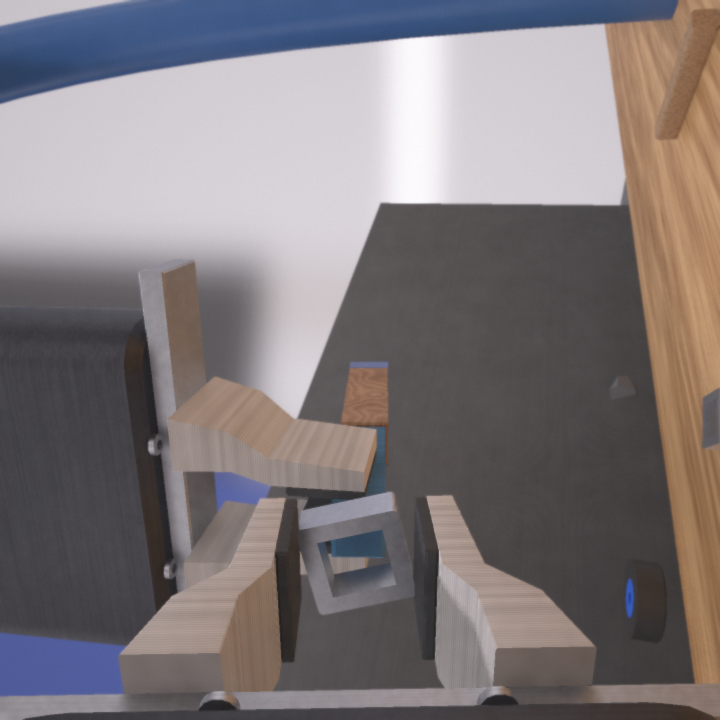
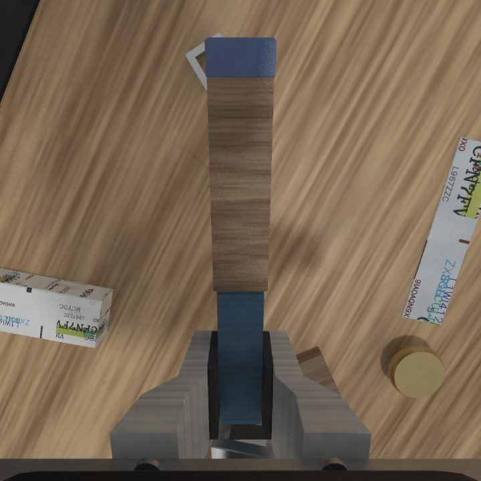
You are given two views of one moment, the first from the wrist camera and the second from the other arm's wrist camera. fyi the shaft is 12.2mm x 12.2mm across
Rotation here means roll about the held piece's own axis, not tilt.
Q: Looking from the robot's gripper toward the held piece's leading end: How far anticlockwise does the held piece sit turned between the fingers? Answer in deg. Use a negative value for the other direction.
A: 12

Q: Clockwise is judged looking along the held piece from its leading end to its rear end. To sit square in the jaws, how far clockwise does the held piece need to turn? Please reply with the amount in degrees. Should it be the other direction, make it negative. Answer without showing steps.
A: -12

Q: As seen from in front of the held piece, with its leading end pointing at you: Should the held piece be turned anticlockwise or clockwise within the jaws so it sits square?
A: Anticlockwise

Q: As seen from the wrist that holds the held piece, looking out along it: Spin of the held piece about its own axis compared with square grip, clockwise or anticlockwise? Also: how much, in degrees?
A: Anticlockwise, 12 degrees
